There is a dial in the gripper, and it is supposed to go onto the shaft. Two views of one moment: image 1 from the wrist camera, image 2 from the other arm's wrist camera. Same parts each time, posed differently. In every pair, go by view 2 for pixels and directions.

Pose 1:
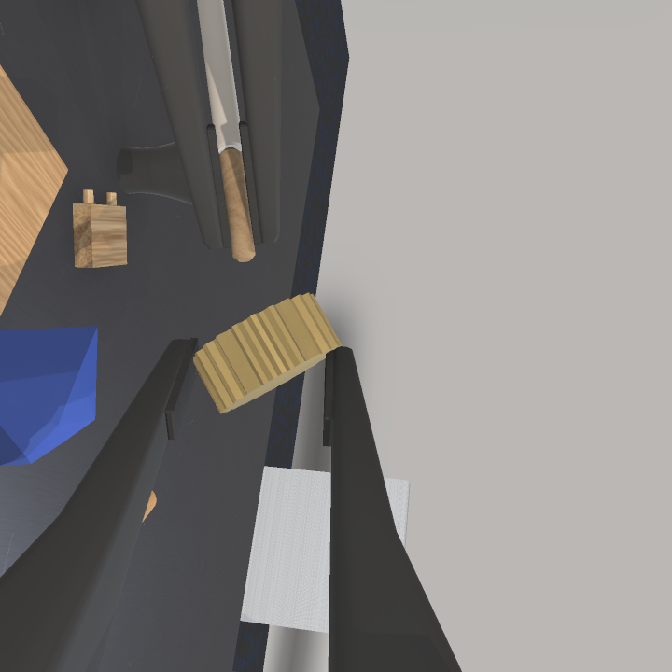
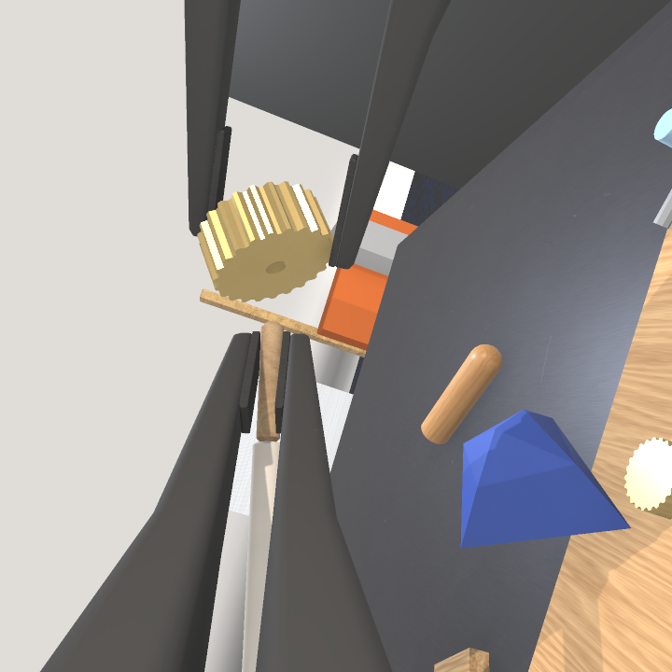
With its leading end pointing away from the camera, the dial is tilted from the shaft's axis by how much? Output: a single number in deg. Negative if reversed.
-5.9

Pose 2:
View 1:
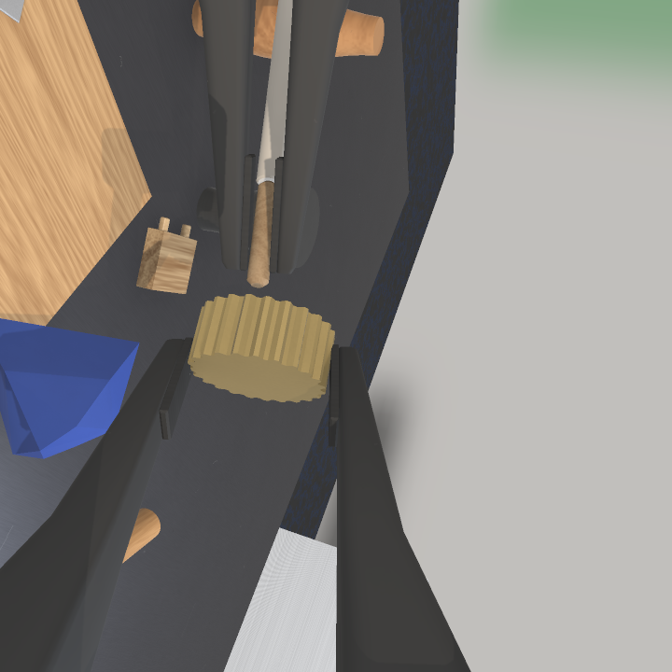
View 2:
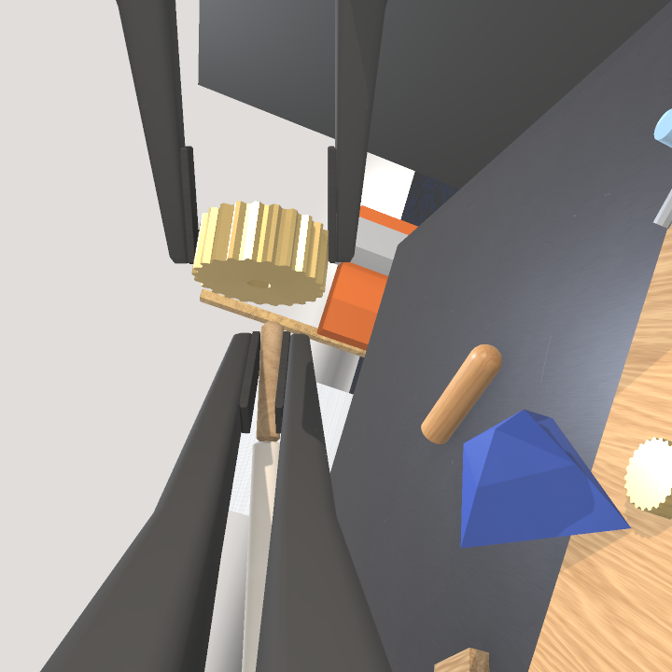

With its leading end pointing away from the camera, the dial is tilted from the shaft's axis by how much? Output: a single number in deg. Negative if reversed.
+3.9

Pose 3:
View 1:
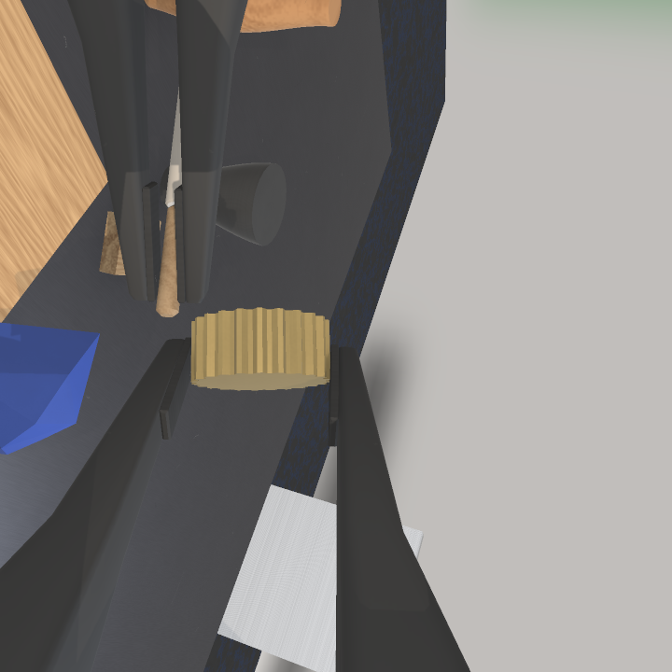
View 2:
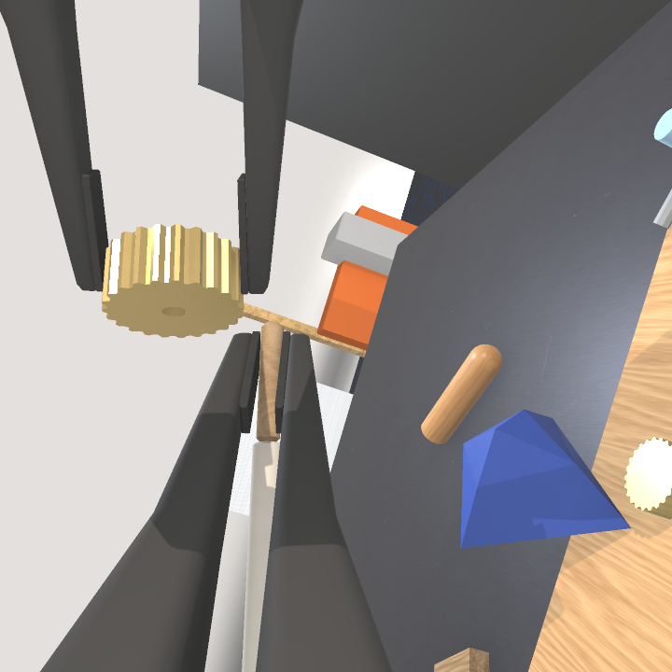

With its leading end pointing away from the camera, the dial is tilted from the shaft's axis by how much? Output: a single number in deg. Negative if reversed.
-4.0
